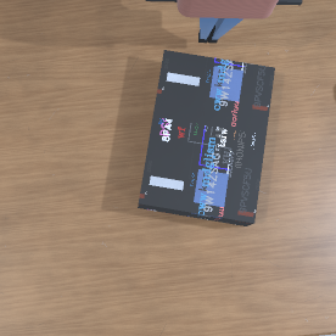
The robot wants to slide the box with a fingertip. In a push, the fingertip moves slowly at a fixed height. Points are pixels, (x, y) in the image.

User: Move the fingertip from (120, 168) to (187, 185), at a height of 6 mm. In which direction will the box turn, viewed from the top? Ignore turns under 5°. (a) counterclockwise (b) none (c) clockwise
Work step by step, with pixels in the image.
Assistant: In the image, it goes mostly right.
The center of mass is at (205, 138).
The push's line passes below the center of mass.
Pushing right, below the center of mass, turns it counterclockwise.
Answer: a
